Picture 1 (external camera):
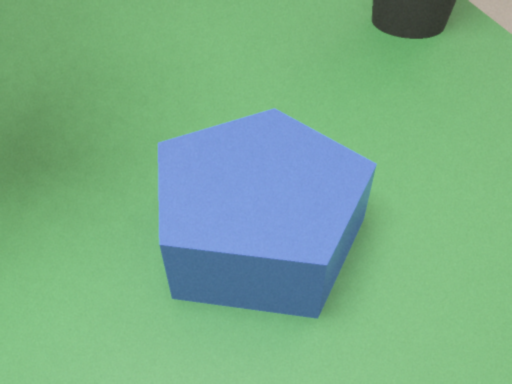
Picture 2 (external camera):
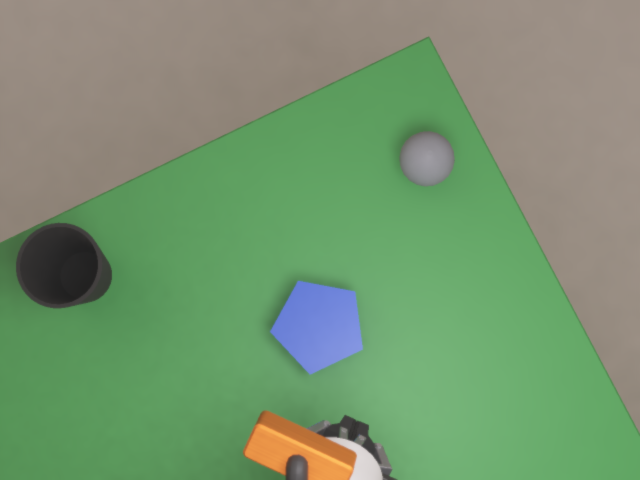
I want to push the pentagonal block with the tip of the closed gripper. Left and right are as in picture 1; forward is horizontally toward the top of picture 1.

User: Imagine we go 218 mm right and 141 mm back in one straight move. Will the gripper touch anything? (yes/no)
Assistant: no
